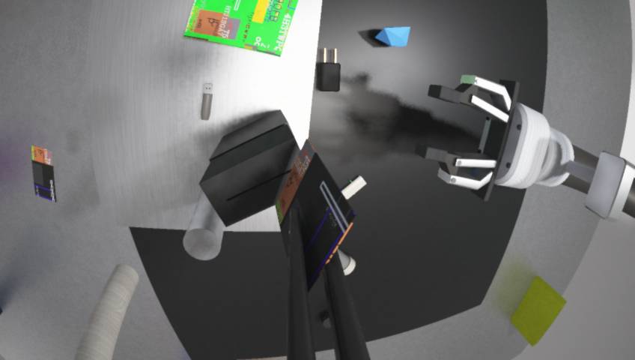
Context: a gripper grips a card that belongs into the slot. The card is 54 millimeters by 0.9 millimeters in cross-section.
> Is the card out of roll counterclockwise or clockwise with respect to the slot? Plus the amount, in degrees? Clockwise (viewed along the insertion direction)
counterclockwise, 44 degrees
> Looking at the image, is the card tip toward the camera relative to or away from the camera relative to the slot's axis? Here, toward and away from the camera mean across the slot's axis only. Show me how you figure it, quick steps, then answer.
Tip at [290, 173], slot at [260, 185]
Gap along the axis ≈ 5.6 mm
Pushed straight in, it lands at [289, 170]
Its miss has a component of 9.7 px toward the camera
Scale that way ≈ 1.34 px/mm
Offset = 9.7 / 1.34 = 7.2 mm
=> toward
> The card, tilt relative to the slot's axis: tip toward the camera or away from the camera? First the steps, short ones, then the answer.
Tip at [290, 173]
50 mm back along its center line: [306, 217]
If it were straight, that would be at [300, 208]
The difference has a component of 10.2 px away from the camera
At about 1.69 px/mm, that's 10.2 / 1.69 = 6.0 mm
Its back end leans asin(6.0 / 50) = 7° that way, so its tip points toward the camera
=> toward
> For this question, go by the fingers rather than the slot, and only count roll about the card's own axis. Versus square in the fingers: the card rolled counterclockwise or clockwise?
clockwise
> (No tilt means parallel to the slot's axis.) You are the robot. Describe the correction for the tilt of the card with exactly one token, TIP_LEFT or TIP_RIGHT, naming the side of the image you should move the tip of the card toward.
TIP_RIGHT
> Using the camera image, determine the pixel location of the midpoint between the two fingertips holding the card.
[307, 214]
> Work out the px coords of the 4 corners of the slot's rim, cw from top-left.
[227, 199], [293, 168], [294, 170], [228, 200]
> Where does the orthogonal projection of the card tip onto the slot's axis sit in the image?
[260, 188]
